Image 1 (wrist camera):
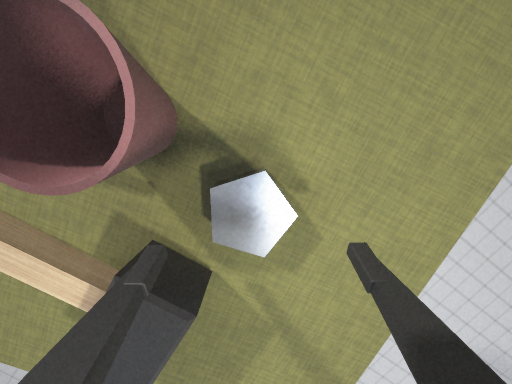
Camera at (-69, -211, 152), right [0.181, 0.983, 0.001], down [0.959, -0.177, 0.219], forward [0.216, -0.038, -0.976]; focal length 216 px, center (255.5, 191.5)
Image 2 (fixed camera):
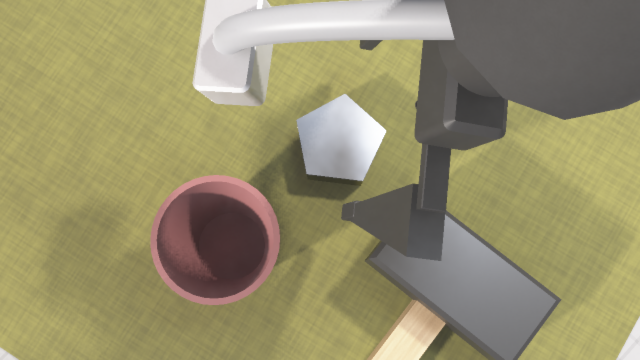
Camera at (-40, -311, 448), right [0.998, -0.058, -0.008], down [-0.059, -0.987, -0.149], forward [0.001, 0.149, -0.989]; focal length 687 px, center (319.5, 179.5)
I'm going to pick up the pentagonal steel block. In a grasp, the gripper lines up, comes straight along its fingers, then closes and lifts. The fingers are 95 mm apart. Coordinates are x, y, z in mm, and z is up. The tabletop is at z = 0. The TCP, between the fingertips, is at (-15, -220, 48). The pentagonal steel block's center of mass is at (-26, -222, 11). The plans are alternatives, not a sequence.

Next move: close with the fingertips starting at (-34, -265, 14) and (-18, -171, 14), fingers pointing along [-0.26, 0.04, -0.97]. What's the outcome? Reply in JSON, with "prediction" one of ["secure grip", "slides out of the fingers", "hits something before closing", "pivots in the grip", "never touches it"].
{"prediction": "secure grip"}

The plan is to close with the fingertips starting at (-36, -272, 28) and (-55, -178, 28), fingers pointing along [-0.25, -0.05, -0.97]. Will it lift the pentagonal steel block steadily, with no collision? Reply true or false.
false

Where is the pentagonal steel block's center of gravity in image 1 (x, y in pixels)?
(250, 210)

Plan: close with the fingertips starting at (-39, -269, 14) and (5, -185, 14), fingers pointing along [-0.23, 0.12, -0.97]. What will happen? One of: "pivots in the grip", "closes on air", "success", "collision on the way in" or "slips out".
success

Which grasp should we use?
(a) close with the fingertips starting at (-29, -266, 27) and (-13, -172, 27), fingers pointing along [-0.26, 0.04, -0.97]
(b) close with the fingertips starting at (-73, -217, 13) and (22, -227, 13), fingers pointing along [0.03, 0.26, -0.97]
(b)

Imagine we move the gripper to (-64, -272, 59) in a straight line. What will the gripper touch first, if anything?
Nothing

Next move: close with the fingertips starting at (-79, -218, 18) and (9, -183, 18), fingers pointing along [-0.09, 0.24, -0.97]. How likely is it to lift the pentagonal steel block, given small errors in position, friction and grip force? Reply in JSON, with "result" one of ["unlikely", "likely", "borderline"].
{"result": "borderline"}

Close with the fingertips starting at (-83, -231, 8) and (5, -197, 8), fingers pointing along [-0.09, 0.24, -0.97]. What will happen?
A finger hits the cup on the way in.
